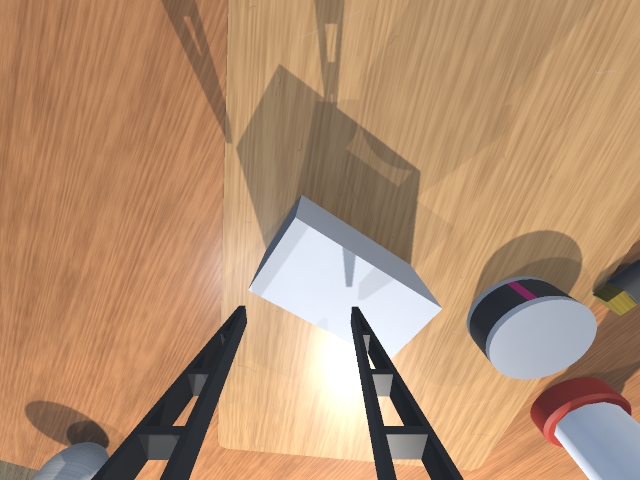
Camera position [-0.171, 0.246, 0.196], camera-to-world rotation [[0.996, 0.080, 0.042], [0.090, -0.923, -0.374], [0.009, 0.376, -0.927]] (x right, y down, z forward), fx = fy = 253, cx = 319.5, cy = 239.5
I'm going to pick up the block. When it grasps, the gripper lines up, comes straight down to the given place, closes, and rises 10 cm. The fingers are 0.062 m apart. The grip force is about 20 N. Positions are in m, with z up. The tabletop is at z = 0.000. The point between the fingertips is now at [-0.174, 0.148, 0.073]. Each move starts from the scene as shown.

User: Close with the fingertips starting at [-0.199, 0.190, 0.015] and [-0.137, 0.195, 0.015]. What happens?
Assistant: It slips out as the fingers close.

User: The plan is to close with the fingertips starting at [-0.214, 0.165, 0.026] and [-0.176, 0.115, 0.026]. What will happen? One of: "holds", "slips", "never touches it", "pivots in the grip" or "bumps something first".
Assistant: slips

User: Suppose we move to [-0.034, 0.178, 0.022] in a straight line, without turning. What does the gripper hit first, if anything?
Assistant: The block
